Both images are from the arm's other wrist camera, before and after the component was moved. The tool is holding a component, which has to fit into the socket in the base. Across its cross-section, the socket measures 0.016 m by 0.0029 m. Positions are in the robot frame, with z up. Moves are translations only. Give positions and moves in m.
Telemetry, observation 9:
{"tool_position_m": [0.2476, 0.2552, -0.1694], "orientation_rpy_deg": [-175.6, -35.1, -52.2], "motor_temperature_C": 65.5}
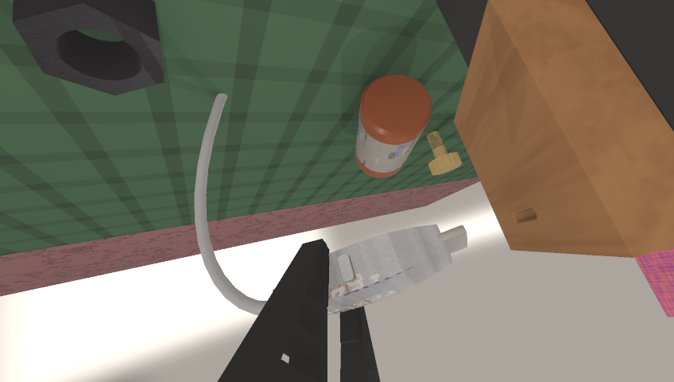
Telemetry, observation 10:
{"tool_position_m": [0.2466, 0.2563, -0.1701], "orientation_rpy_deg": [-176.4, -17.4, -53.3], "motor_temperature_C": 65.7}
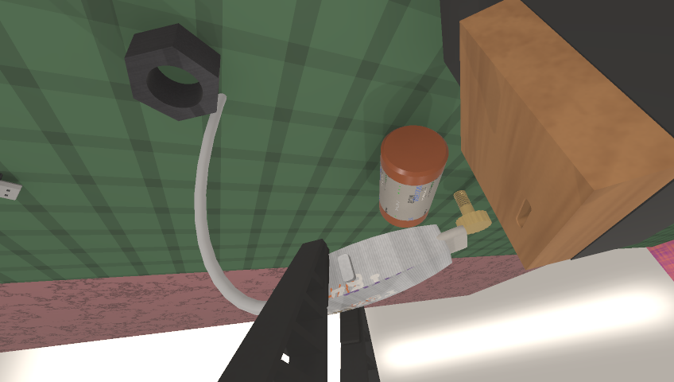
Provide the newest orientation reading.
[-176.4, -17.4, -53.3]
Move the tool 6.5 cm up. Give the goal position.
[0.2466, 0.2563, -0.1051]
